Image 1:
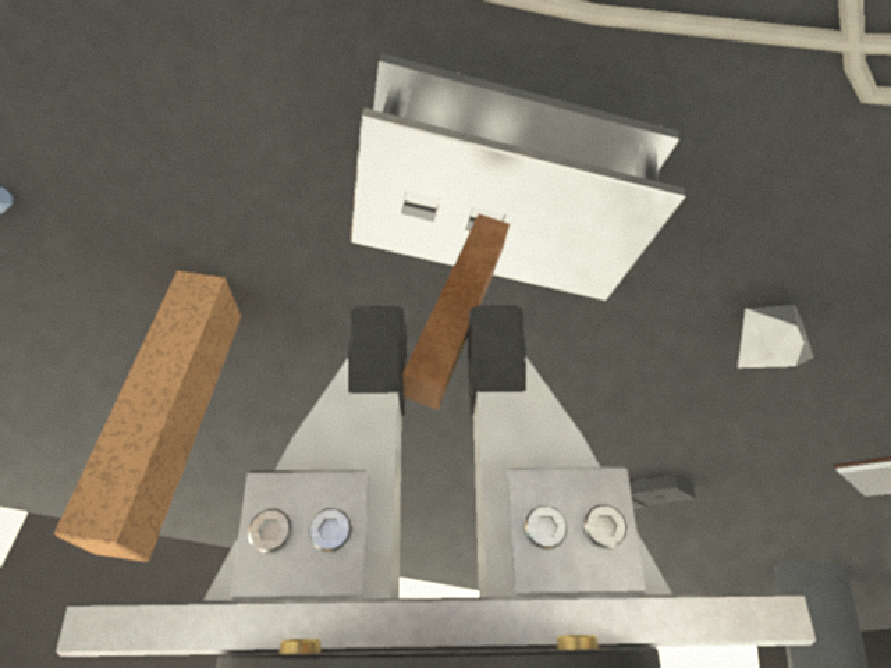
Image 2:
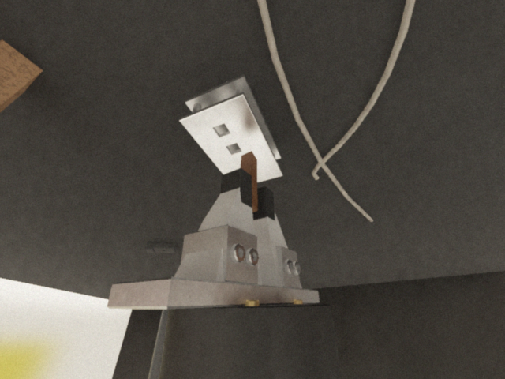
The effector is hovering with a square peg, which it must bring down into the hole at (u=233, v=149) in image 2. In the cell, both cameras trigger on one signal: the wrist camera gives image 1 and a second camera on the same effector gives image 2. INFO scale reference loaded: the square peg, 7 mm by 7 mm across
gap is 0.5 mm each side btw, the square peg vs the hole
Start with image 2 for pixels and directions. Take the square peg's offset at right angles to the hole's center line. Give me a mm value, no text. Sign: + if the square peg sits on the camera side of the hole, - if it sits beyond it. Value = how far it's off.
5.6
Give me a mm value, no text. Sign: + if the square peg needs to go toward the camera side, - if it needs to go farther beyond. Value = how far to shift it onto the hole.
-5.6
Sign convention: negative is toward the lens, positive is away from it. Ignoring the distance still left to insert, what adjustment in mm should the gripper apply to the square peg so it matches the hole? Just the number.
5.6
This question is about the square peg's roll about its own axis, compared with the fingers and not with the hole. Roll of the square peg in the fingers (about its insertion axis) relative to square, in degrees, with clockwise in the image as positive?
7°
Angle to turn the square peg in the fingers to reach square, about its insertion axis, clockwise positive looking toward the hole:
-7°
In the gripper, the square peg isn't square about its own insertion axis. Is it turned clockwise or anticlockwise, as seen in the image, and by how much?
clockwise, 7°
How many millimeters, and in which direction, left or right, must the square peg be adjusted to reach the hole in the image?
9.9 mm, left
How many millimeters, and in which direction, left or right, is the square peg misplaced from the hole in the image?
9.9 mm, right
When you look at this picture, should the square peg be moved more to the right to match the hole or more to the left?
left
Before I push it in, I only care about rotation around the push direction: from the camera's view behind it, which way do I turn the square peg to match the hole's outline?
Clockwise
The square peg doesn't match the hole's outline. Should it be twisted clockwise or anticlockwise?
clockwise
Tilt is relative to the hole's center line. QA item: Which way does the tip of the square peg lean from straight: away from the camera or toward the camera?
The tip leans 13° away from the camera.
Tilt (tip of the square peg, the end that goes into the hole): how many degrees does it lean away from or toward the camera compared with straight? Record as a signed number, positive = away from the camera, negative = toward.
13°
